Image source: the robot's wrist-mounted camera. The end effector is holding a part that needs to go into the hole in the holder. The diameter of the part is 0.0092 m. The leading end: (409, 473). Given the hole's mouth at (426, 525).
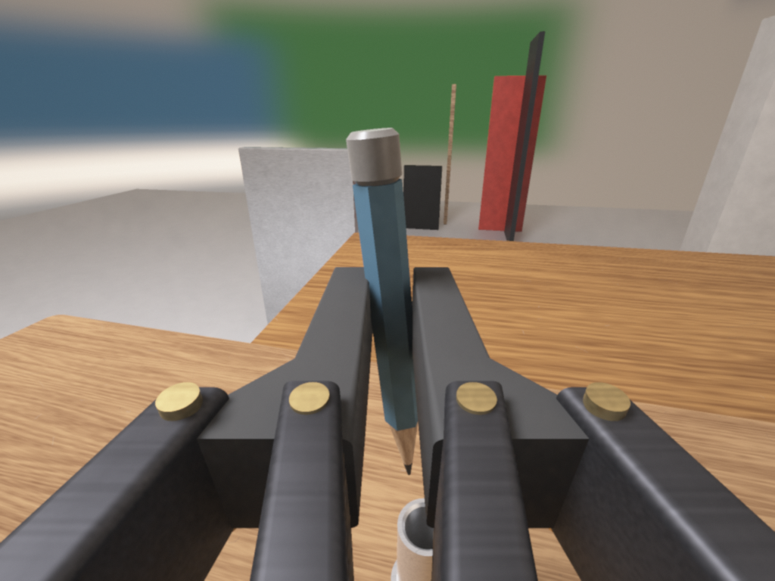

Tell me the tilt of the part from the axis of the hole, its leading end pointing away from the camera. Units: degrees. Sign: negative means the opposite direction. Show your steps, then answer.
Leading end at (409, 473)
50 mm back along its center line: (392, 315)
If it were straight, that would be at (414, 314)
The difference has a component of 1.8 px nearer to the camera
At about 2.32 px/mm, that's 1.8 / 2.32 = 0.8 mm
Its upper end leans asin(0.8 / 50) = 1° that way, so its leading end points further from the camera
Final answer: +1
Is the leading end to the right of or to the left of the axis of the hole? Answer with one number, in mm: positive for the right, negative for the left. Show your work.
Leading end at (409, 473), hole at (426, 525)
Gap along the axis ≈ 23.7 mm
Pushed straight in, it lands at (407, 527)
Its miss has a component of 18.5 px to the left
Scale that way ≈ 3.33 px/mm
Offset = 18.5 / 3.33 = 5.6 mm
Final answer: -5.6
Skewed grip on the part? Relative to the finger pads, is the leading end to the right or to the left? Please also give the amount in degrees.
right, 5 degrees
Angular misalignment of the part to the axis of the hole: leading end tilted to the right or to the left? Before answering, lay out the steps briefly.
Leading end at (409, 473)
50 mm back along its center line: (392, 315)
If it were straight, that would be at (414, 314)
The difference has a component of 21.8 px to the left
At about 4.65 px/mm, that's 21.8 / 4.65 = 4.7 mm
Its upper end leans asin(4.7 / 50) = 5° that way, so its leading end points to the right
Final answer: right
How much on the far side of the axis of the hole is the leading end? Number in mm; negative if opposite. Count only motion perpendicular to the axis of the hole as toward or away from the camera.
-1.4
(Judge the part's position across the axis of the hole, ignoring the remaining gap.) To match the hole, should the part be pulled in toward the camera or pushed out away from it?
Pushed out
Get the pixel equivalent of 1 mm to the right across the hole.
3.3
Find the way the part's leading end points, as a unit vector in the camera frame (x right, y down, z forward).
[0.09, 0.89, 0.44]
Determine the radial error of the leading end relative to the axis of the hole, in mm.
5.7 mm
